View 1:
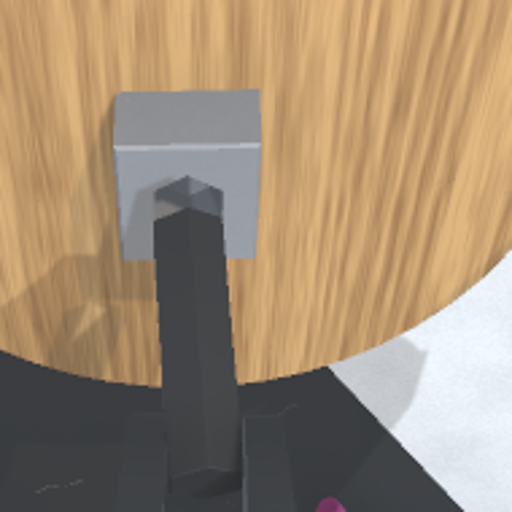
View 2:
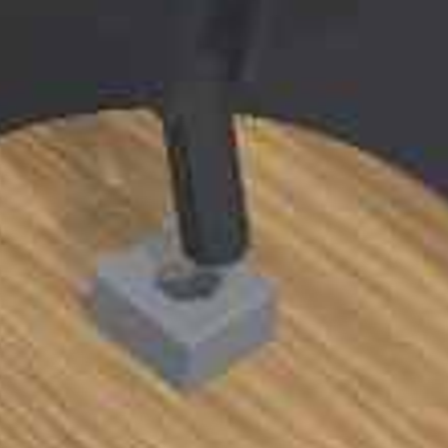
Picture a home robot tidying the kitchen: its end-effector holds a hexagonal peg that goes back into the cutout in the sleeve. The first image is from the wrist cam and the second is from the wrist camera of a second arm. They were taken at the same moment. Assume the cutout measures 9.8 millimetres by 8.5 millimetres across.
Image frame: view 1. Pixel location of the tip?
[187, 229]
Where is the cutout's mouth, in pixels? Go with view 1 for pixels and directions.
[187, 207]
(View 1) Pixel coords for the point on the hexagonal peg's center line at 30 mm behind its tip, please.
[204, 462]
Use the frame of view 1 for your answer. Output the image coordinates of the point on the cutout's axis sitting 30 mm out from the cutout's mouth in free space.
[186, 397]
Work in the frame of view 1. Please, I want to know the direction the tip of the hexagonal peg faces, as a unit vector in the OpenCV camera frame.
[-0.05, -0.94, 0.34]
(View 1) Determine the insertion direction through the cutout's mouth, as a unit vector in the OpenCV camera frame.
[0.03, -0.86, 0.51]
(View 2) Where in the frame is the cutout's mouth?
[186, 278]
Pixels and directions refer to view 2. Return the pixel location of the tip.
[217, 249]
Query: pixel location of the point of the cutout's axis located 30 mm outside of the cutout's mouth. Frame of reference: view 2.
[199, 110]
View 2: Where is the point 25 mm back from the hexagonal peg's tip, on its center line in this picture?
[194, 96]
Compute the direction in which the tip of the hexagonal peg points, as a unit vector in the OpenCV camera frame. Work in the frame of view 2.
[0.20, 0.85, 0.49]
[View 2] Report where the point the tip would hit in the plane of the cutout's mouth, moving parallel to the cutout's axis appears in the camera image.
[212, 298]
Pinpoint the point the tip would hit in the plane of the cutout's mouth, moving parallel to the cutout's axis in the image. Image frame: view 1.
[187, 175]
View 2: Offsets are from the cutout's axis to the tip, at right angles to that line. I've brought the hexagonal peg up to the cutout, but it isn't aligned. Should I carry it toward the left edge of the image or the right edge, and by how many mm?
The left edge, 4 mm
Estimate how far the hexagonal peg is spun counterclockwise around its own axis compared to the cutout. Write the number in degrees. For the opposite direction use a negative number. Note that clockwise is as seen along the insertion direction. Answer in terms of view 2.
-1.6
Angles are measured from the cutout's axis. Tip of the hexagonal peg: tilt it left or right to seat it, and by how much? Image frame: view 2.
Left by 10.8°
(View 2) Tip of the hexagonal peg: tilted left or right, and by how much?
Right by 10.8°
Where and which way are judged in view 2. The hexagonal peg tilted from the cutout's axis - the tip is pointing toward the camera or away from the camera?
Toward
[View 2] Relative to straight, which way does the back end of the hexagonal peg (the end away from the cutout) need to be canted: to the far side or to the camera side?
Camera side
